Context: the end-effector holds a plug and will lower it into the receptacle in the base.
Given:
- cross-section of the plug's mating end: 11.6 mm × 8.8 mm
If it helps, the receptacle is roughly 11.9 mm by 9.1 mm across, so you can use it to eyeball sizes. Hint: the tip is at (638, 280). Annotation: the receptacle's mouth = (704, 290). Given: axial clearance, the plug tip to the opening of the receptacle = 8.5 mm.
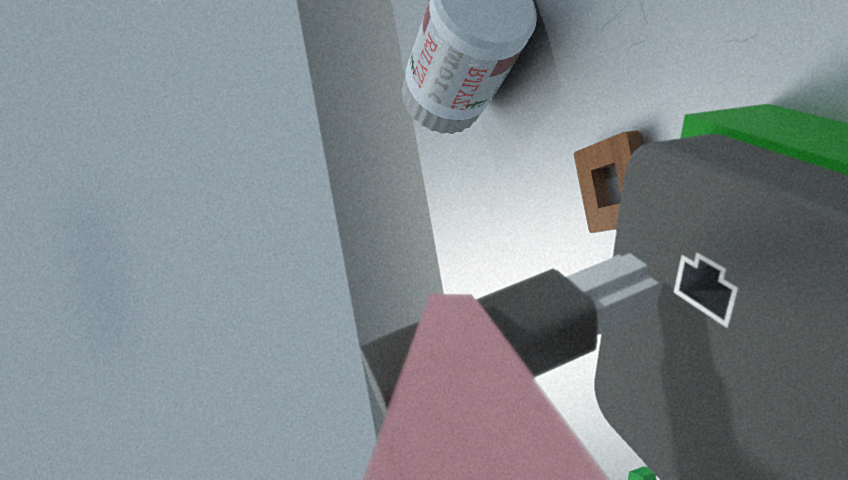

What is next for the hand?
Tilt the plug's tail end 8 deg up in the image and 6 deg towards the camera, pivoting on its tip. Turn it 3 deg counterclockwise, as seen from its tail end. Move the plug 4.8 mm down in the image and 6.9 mm towards the camera. Then push it straight in.
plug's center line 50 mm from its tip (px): (410, 377)
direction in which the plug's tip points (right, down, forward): [0.91, -0.33, 0.23]
